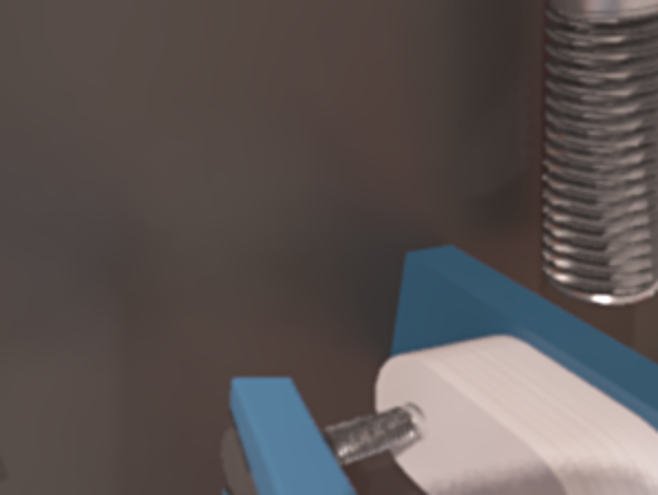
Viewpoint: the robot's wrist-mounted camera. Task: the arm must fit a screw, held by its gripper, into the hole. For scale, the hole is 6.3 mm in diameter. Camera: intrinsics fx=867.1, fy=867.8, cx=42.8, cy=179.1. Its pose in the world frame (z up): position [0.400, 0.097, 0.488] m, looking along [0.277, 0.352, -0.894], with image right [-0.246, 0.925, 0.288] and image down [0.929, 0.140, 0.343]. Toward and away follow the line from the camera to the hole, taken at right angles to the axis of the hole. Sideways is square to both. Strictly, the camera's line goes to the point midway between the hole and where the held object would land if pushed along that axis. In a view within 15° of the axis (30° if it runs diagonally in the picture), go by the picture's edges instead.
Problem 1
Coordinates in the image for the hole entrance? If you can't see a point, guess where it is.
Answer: [414, 421]
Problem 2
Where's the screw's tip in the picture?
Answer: [406, 423]
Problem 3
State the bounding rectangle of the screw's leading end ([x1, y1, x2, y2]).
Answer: [393, 406, 419, 441]
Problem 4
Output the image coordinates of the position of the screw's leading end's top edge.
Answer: [399, 406]
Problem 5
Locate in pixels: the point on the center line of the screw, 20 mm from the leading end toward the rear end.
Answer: [305, 454]
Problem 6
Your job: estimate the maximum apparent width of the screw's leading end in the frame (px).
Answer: 38
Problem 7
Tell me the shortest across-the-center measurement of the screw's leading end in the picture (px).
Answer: 21
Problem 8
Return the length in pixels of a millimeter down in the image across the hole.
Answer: 6.4
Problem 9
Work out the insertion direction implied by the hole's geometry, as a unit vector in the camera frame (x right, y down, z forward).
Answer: [0.96, -0.12, 0.26]
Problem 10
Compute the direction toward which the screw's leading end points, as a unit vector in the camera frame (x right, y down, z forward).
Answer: [0.93, -0.16, 0.32]
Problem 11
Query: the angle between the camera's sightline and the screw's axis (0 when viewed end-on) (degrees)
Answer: 53
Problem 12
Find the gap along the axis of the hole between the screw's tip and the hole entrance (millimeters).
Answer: 1.6
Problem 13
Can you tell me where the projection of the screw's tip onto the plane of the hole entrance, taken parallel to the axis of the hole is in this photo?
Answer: [414, 421]
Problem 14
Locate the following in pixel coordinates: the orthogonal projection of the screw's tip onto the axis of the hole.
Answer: [406, 423]
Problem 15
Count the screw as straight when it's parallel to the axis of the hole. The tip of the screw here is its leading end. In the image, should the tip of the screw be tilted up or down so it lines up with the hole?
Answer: down
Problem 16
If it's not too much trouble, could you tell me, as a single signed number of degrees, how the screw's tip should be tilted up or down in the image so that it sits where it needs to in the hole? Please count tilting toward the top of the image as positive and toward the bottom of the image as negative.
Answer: -3°
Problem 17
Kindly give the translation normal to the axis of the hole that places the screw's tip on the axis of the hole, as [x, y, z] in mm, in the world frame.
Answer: [0.0, 0.0, 0.0]
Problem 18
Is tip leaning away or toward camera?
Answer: away
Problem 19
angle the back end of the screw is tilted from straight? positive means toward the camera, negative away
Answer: +3°
